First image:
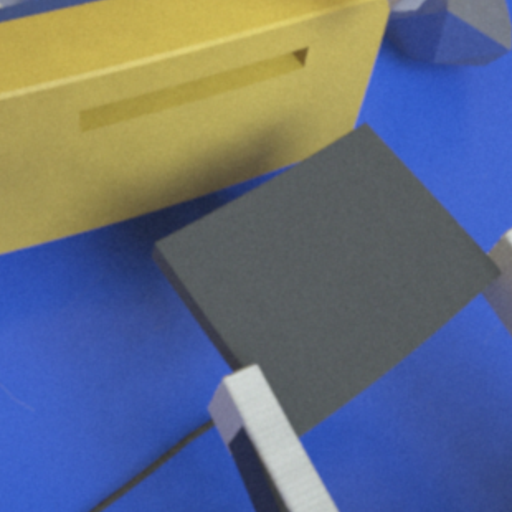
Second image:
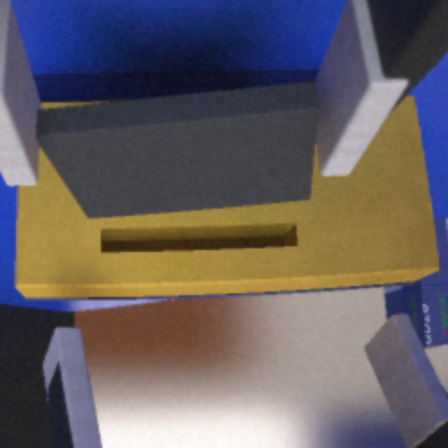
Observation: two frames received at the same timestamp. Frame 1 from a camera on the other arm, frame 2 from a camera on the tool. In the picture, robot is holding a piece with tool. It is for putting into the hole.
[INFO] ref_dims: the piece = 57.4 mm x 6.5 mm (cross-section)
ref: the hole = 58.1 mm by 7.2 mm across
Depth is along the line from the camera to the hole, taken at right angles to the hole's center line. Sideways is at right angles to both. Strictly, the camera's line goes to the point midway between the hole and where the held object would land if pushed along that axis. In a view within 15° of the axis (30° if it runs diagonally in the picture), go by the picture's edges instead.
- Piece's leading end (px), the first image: (266, 186)
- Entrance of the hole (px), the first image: (199, 89)
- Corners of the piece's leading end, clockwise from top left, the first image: (154, 242), (365, 121), (357, 137), (151, 256)
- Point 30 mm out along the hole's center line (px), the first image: (260, 185)
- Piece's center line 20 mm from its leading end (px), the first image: (324, 257)
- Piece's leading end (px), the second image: (197, 198)
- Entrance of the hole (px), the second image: (200, 238)
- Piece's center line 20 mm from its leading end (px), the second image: (188, 166)
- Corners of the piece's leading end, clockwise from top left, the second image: (88, 196), (307, 176), (310, 200), (88, 219)
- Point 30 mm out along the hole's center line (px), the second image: (211, 213)
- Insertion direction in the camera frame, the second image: [-0.01, 0.39, 0.92]
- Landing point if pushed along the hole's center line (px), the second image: (189, 223)
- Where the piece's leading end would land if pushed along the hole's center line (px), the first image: (210, 98)
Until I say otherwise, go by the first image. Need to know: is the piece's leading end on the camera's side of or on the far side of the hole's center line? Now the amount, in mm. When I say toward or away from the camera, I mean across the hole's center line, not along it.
5.3 mm to the far side
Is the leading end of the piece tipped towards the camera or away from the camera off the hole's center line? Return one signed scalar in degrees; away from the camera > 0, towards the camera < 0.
-12
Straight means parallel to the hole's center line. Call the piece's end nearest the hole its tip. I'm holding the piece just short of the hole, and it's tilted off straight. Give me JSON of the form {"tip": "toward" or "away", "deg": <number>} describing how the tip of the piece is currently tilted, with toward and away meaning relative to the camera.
{"tip": "toward", "deg": 12}
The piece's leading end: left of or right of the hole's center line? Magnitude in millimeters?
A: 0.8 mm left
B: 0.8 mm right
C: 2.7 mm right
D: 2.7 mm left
B
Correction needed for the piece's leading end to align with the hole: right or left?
Left
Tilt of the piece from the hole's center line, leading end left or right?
Left
